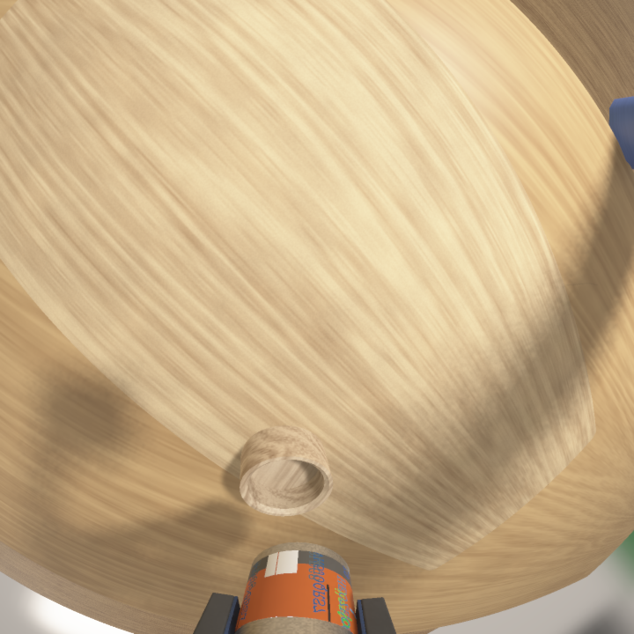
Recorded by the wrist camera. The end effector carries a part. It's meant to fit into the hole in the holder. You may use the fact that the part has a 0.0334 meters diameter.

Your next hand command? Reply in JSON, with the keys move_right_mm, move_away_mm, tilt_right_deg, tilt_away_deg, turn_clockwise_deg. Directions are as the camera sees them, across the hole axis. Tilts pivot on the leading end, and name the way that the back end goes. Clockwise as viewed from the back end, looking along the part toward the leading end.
{"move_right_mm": -0.9, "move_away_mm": 5.5, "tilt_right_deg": 8, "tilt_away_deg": 19, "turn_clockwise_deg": 0}
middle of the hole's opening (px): (286, 489)
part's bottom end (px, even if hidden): (300, 572)
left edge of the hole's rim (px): (248, 492)
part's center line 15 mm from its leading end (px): (298, 603)
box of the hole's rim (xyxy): [248, 462, 324, 511]
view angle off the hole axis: 49 deg
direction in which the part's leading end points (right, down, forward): [0.00, 0.00, 1.00]
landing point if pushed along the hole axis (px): (288, 481)
